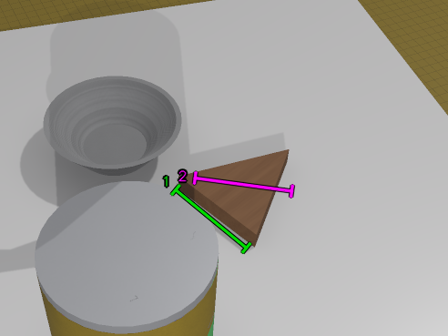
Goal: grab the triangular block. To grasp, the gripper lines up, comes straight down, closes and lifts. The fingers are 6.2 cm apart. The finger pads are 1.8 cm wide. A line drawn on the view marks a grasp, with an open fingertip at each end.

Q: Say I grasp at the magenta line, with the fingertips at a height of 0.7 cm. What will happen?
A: A finger hits the triangular block on the way in.
